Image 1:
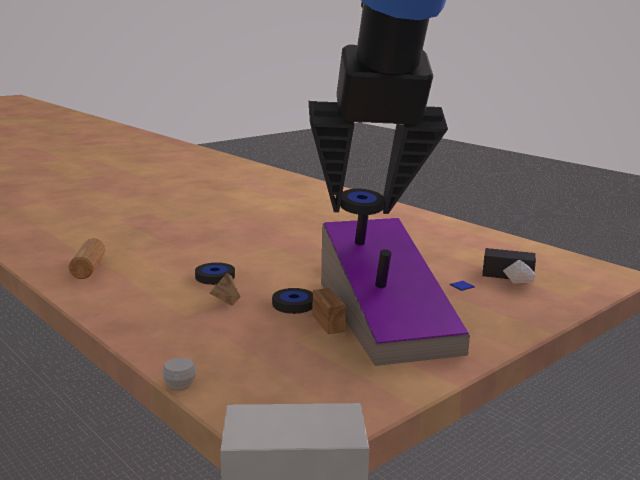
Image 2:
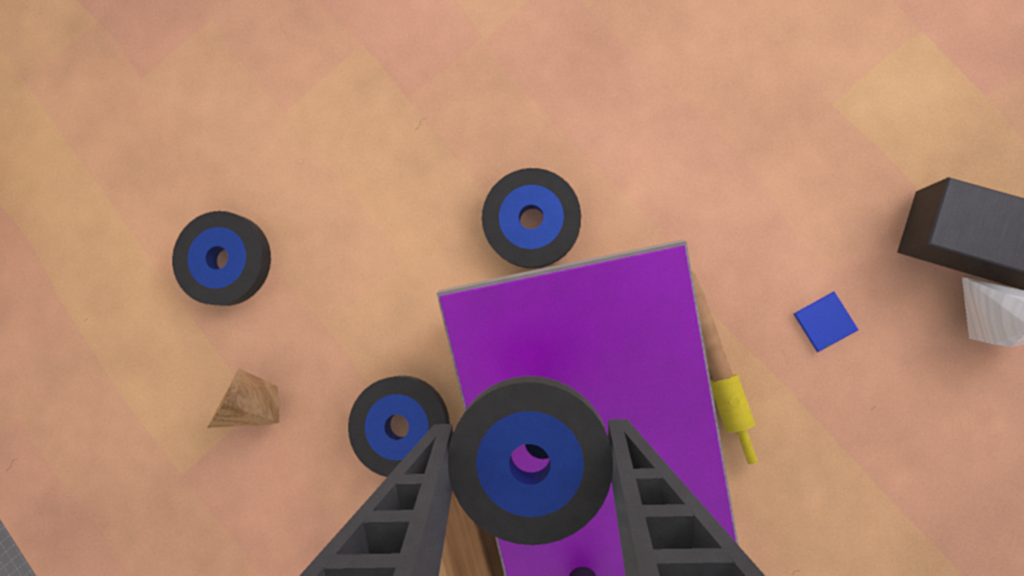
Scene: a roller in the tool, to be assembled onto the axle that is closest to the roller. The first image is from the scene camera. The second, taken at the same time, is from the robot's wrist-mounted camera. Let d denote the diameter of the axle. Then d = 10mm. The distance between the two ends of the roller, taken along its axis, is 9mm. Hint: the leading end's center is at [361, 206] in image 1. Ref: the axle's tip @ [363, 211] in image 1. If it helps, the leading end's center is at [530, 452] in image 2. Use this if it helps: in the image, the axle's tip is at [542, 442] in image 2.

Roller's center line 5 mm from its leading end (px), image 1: [361, 201]
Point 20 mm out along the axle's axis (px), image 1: [366, 193]
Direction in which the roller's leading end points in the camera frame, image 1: [-0.06, 0.89, 0.44]
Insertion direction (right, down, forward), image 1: [-0.08, 0.83, 0.55]
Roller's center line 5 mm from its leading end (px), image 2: [530, 459]
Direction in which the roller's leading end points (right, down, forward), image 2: [0.06, -0.05, 1.00]
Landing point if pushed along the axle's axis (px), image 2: [531, 443]
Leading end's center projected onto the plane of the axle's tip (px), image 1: [360, 211]
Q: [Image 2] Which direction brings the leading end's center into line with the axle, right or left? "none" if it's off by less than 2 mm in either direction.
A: Right
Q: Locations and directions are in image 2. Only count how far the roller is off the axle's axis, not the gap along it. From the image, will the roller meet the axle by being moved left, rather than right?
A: No
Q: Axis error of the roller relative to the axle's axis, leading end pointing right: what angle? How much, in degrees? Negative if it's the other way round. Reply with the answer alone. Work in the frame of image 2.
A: 1
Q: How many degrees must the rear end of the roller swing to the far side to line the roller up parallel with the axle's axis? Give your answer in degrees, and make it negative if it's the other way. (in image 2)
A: 7
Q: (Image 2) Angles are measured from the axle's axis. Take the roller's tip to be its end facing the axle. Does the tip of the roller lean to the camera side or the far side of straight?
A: It leans to the far side, by 7°.
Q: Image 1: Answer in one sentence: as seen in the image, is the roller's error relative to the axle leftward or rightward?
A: Its error is leftward.
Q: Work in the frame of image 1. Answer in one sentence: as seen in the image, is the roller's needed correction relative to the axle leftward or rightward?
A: Its needed correction is rightward.
